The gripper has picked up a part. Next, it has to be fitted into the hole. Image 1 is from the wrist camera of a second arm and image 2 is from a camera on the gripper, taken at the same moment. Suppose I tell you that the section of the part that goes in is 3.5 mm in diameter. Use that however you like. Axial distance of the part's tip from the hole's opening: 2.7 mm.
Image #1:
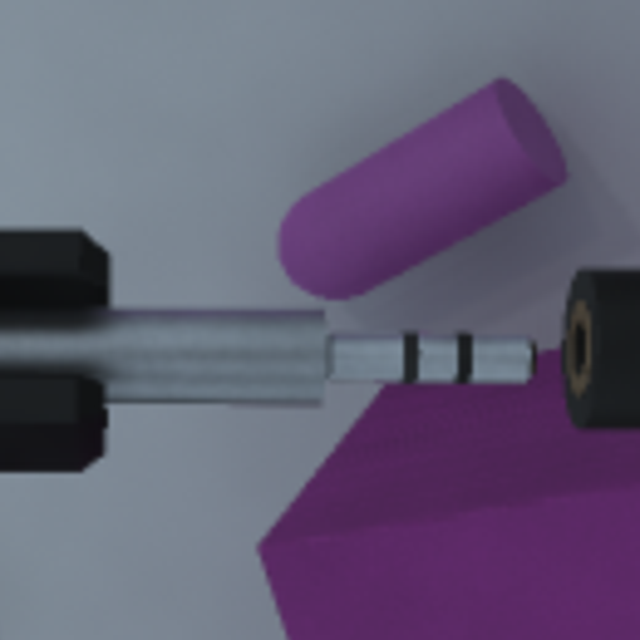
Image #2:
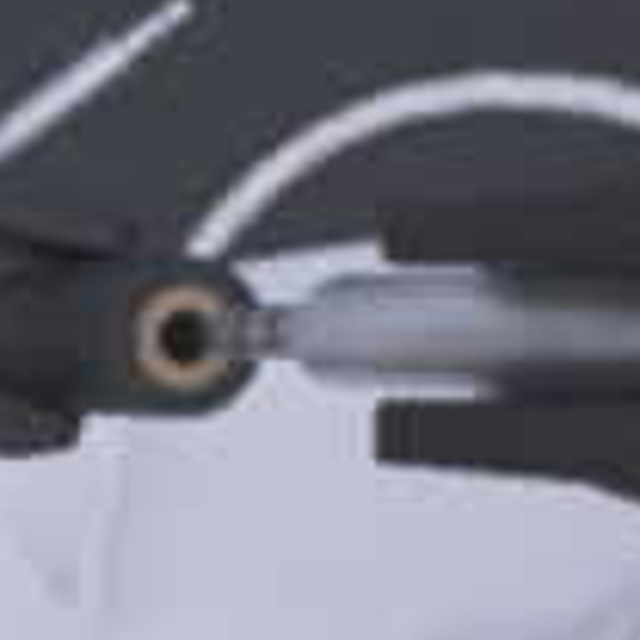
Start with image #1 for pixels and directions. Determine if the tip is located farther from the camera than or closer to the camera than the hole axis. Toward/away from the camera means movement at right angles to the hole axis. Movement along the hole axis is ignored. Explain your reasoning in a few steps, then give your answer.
Image #1: tip at (533, 359), hole at (580, 348)
Image #2: tip at (227, 331), hole at (185, 337)
Let g be the gap along the axis, d the offset away from image #1's camera, and s the offset downward in image #1
s ≈ 0.7 mm
In image #1 it looks 2.9 mm out along the axis: 0.98 g + 0.21 d = 2.9
In image #2 it looks 2.5 mm out along the axis: 0.45 g + 0.85 d + 0.26 s = 2.5
Solving: g = 2.7 mm, d = 1.3 mm
Answer: Farther
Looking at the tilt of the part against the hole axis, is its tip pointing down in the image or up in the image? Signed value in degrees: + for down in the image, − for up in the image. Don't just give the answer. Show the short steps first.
Tip at (533, 359)
30 mm back along its center line: (91, 355)
If it were straight, that would be at (91, 359)
The difference has a component of 4.7 px up in the image
At about 13.74 px/mm, that's 4.7 / 13.74 = 0.3 mm
Its rear end leans asin(0.3 / 30) = 1° that way, so its tip points down in the image
Answer: 1
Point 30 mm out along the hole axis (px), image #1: (129, 349)
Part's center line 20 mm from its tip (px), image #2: (407, 332)
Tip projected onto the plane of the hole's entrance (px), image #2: (206, 331)
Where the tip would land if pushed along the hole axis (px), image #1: (575, 359)
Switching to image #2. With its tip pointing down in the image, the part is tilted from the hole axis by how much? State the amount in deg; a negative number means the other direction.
-1
